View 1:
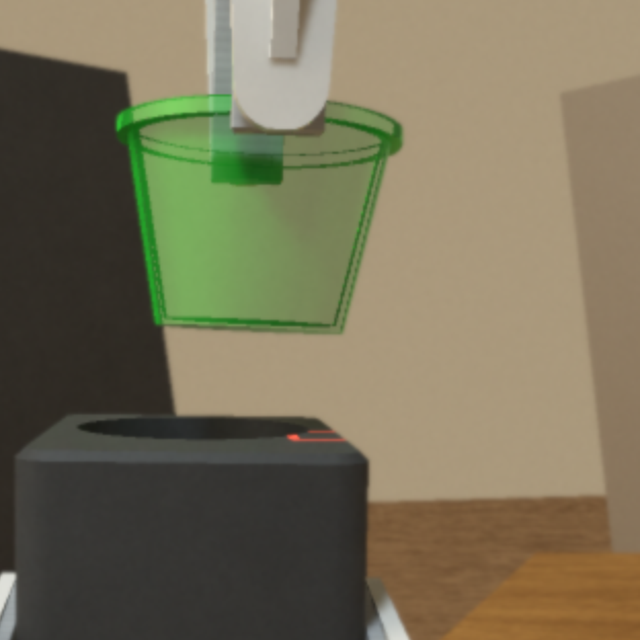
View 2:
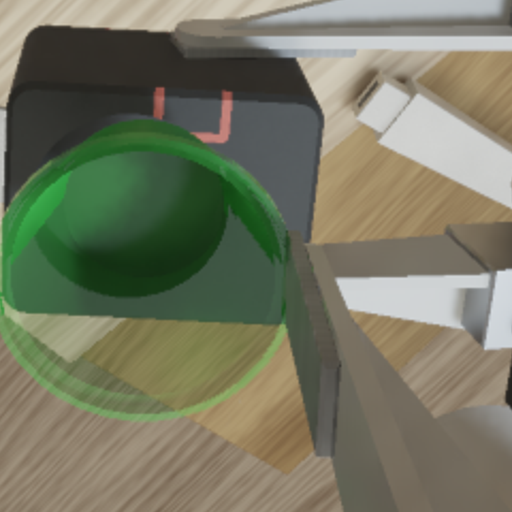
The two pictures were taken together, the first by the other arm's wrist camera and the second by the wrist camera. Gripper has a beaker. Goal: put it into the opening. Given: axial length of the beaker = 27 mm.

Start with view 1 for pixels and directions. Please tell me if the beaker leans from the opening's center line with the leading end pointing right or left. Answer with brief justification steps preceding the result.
Leading end at (248, 329)
20 mm back along its center line: (256, 182)
If it were straight, that would be at (251, 181)
The difference has a component of 5.5 px right
At about 7.35 px/mm, that's 5.5 / 7.35 = 0.7 mm
Its back end leans asin(0.7 / 20) = 2° that way, so its leading end points left
Final answer: left
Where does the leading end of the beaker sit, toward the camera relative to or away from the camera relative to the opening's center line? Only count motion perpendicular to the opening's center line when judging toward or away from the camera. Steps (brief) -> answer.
View 1: leading end at (248, 329), opening at (193, 427)
View 2: leading end at (143, 201), opening at (128, 208)
Let g be the gap along the axis, d the offset away from view 1's camera, and s the offset to the right in view 1
s ≈ 7.5 mm
In view 1 it looks 13.5 mm out along the axis: 1.0 g + 0.1 d = 13.5
In view 2 it looks 2.3 mm across the axis (right is positive): -0.99 d + 0.1 s = 2.3
Solving: g = 13.7 mm, d = -1.6 mm
Final answer: toward
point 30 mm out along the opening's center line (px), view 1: (195, 210)
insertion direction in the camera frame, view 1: [-0.01, 1.00, 0.07]
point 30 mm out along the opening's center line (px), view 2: (130, 300)
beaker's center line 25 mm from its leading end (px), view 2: (142, 276)
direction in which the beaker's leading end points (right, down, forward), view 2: [0.02, -0.24, 0.97]
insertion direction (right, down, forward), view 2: [-0.01, -0.28, 0.96]
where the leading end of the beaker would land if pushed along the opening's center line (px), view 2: (142, 165)
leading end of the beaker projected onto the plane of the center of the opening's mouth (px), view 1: (247, 428)
